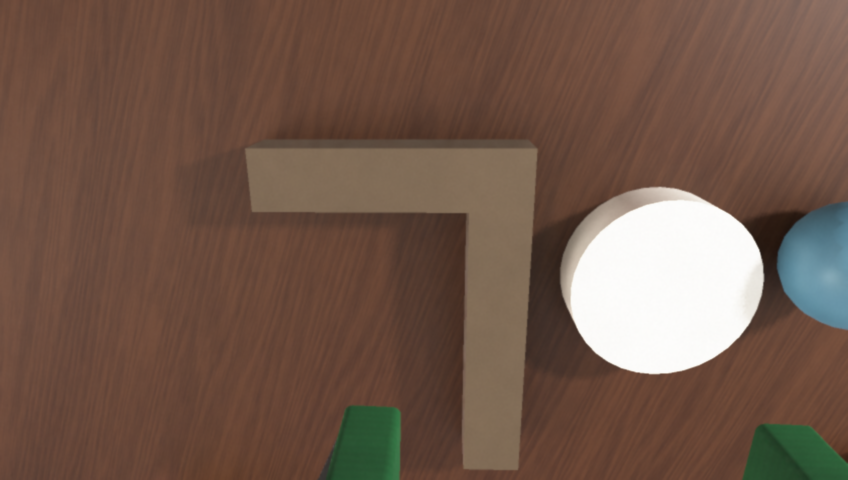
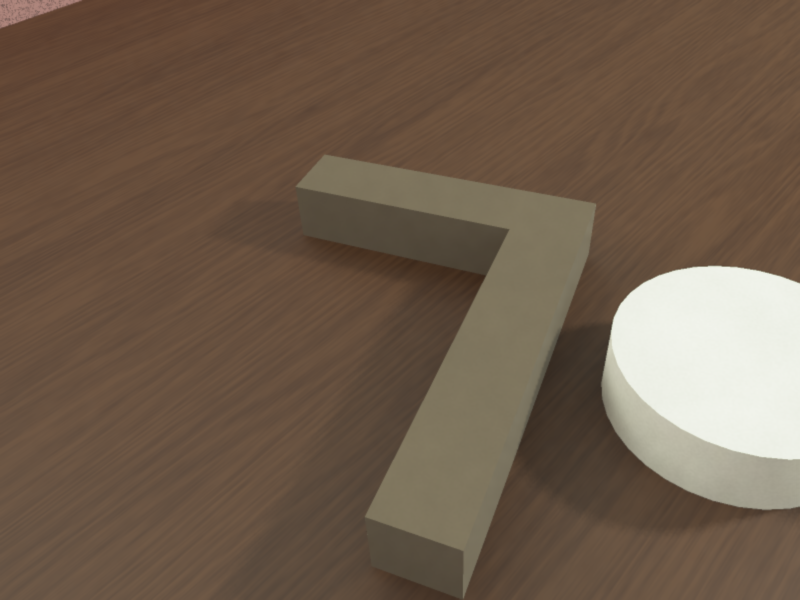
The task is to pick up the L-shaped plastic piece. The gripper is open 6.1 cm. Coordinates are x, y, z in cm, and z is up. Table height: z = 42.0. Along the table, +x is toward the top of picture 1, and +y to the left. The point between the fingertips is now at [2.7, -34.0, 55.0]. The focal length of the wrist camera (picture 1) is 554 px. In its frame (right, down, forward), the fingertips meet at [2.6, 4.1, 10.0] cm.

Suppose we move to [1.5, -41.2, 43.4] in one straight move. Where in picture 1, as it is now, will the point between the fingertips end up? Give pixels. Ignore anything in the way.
[691, 283]

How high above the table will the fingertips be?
1.4 cm

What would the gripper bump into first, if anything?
The ball

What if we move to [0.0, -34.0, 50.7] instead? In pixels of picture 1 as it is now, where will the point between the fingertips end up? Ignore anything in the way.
[526, 438]

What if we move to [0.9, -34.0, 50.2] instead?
[526, 397]

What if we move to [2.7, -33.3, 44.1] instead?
[487, 256]
